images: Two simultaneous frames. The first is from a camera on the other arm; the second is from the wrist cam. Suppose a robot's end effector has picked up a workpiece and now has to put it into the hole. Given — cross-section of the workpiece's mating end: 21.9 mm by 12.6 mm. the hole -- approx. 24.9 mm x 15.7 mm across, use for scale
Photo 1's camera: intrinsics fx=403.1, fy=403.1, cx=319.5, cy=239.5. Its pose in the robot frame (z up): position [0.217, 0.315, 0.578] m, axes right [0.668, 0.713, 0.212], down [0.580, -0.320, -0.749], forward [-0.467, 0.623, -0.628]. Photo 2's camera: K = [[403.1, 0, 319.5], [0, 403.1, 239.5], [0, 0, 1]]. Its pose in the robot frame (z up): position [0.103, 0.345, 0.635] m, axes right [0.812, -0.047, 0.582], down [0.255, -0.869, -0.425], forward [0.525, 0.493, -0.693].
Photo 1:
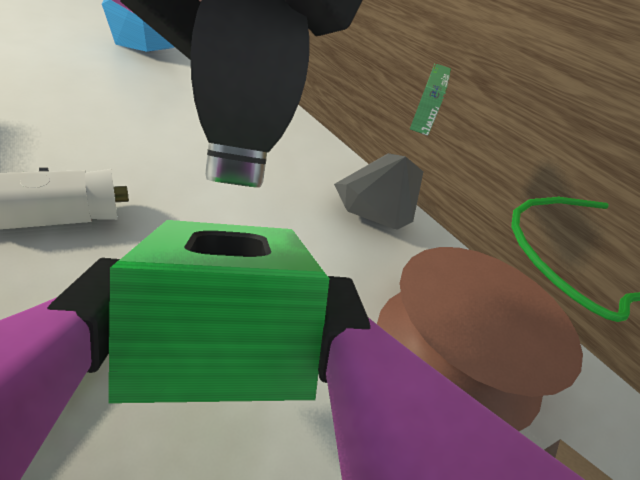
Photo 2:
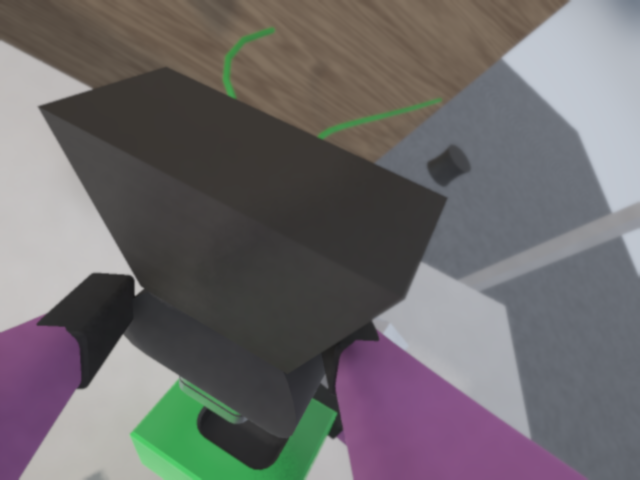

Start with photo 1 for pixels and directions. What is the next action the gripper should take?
Tilt the workpiece's back end 3 degrees left and 4 degrees to the far side, pivoting on its leading end. Shift the workpiece 8.1 mm to the near side. Then push it straight in.

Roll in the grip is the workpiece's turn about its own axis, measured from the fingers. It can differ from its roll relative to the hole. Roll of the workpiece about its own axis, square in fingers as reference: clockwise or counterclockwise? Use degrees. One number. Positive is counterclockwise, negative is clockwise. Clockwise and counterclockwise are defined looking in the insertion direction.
-29

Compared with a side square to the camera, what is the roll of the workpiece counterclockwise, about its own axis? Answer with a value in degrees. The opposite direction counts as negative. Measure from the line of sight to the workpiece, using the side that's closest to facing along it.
1
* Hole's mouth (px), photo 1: (229, 242)
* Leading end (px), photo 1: (233, 179)
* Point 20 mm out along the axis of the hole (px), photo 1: (235, 151)
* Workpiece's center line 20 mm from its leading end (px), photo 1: (244, 91)
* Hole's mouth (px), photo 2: (244, 424)
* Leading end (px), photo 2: (220, 389)
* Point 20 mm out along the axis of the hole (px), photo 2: (246, 393)
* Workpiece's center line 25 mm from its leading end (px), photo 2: (228, 339)
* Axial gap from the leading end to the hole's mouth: 13.7 mm
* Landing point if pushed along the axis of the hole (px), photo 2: (221, 410)
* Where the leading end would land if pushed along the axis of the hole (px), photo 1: (230, 235)
